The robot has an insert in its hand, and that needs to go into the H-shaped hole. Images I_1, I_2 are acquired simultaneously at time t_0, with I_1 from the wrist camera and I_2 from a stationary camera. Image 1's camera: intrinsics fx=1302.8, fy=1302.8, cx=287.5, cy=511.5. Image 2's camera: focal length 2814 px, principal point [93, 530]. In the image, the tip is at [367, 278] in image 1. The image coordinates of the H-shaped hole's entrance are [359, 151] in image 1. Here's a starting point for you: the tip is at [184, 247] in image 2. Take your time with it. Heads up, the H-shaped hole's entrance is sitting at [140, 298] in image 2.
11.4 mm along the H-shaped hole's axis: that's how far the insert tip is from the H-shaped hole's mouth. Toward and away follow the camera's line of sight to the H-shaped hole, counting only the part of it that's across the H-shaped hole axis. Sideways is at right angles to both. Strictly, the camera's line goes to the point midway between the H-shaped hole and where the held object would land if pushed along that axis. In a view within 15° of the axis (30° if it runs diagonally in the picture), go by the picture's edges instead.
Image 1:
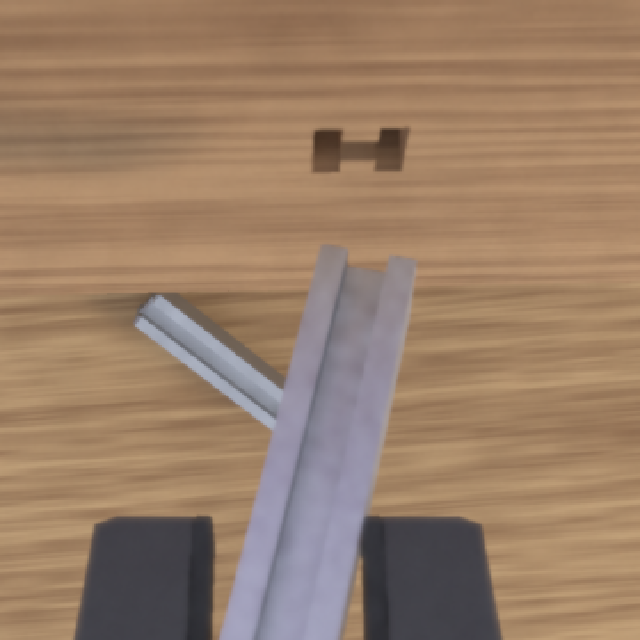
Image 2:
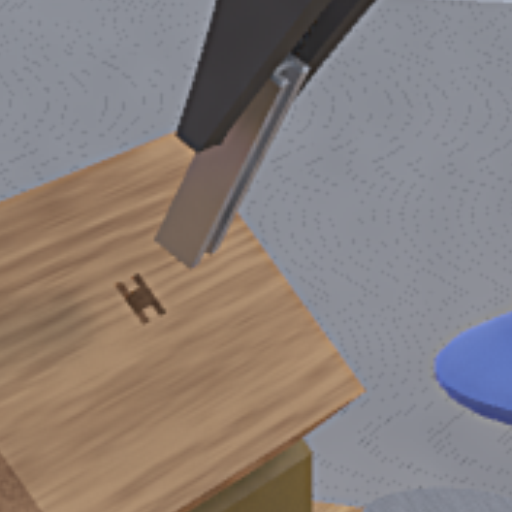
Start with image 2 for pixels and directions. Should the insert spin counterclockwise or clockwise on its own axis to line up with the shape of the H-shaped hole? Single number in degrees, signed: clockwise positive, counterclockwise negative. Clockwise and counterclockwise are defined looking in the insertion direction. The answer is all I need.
2

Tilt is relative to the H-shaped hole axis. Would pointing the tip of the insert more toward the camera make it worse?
No

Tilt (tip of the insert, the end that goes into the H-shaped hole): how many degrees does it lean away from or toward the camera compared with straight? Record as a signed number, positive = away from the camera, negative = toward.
12°

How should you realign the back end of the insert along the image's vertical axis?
Tilt it down

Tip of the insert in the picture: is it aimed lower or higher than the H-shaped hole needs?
lower

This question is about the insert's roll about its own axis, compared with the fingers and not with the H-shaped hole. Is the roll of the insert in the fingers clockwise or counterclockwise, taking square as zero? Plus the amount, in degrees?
0 deg

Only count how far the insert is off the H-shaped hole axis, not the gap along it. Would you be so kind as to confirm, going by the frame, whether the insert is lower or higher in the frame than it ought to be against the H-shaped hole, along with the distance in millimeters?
Higher, 2 mm

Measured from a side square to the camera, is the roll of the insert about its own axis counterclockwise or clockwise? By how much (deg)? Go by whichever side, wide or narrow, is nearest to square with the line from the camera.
Clockwise, 20 deg

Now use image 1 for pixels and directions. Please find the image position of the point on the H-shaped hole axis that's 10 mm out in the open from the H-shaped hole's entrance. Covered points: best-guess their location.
[363, 269]

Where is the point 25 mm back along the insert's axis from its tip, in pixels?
[301, 565]

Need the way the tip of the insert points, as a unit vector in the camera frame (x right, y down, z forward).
[0.21, -0.86, 0.47]

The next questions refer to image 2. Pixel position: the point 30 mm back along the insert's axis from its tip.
[257, 98]

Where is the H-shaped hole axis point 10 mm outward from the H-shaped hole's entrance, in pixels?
[185, 262]

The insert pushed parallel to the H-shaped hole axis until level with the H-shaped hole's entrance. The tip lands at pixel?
[134, 289]

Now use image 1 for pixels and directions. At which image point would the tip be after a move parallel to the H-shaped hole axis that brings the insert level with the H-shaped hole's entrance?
[362, 140]

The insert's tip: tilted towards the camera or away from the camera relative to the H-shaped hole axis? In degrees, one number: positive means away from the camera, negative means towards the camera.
18

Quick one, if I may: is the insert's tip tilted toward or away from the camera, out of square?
Away

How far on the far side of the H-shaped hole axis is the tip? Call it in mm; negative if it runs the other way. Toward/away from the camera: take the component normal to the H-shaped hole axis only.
-2

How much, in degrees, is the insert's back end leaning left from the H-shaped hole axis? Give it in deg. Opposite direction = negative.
12

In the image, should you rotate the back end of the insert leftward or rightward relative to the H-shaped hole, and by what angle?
Rightward, 12°
